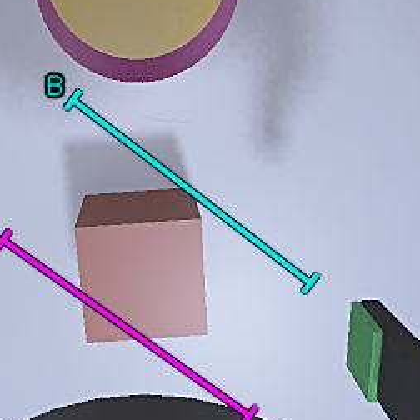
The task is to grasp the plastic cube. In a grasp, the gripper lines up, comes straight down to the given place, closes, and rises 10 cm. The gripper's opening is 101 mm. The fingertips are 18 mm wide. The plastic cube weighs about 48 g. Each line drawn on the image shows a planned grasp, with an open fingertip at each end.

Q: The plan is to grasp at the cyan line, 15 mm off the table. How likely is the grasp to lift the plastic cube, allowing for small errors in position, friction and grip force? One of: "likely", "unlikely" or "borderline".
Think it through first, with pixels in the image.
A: Open fingertips: [72, 99] and [310, 283]
Way in: clear.
The fingers overlap it by 23 mm from their tips.
They meet a corner or a slope.
That's too steep for friction to hold.
Answer: unlikely
